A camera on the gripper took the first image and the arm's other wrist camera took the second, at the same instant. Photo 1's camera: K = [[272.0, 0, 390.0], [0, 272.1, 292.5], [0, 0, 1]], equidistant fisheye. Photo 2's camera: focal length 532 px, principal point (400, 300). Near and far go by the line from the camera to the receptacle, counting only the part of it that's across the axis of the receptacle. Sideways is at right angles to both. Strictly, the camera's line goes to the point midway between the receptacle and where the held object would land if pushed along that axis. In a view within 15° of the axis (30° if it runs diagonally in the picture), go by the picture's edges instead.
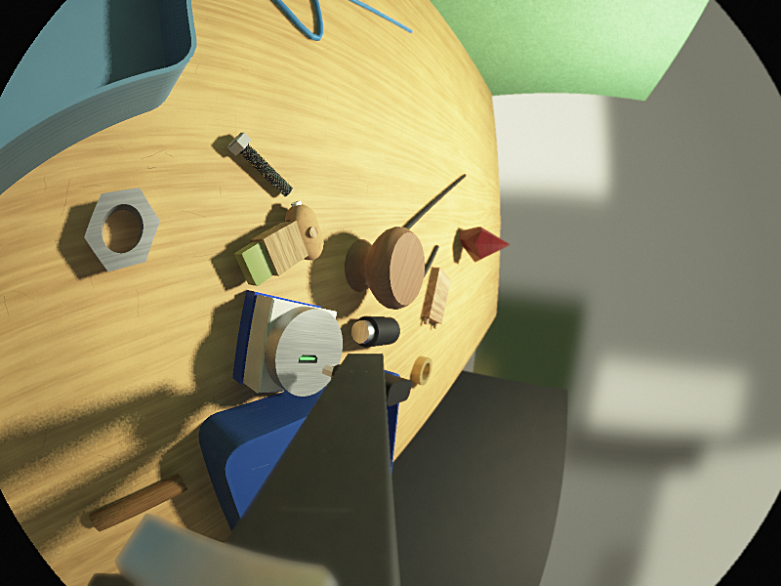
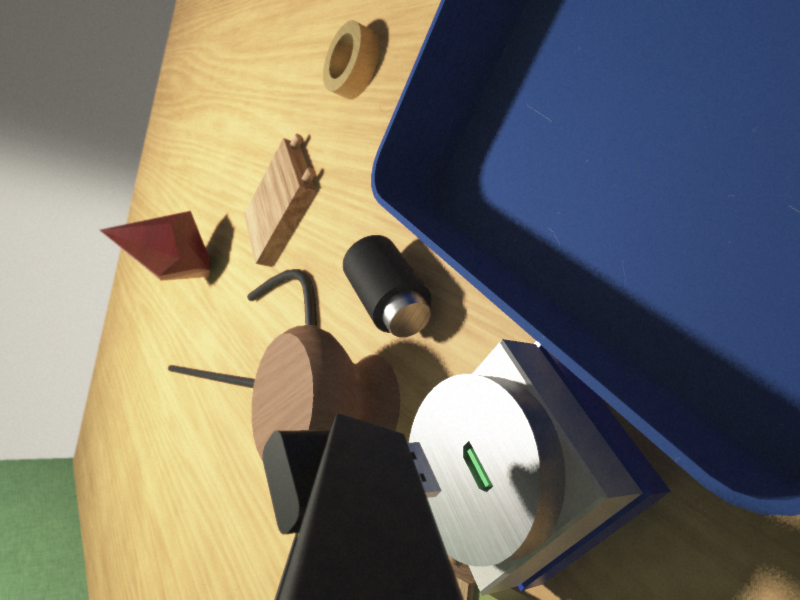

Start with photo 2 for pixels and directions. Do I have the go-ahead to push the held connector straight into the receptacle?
Yes. It's lined up and straight, so slide it straight in.
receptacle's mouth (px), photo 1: (308, 359)
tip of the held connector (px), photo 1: (331, 368)
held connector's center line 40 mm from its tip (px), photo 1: (399, 392)
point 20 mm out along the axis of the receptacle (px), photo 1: (334, 369)
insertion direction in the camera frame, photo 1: [-0.85, -0.11, 0.52]
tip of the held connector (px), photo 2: (426, 470)
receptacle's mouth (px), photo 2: (475, 467)
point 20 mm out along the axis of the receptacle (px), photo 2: (420, 471)
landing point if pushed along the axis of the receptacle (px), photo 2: (475, 467)
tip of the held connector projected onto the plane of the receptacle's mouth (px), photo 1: (308, 359)
